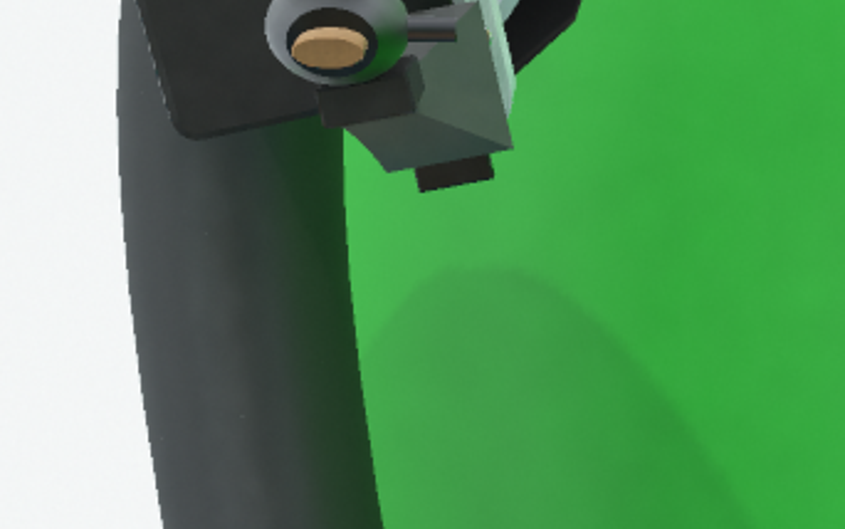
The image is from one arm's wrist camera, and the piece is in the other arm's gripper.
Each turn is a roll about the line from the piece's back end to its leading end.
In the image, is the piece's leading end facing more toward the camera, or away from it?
Toward
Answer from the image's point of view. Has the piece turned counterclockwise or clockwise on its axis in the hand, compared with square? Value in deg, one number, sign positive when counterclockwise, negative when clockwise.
-11.3
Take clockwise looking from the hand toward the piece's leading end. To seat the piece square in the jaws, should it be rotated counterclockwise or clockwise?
Clockwise
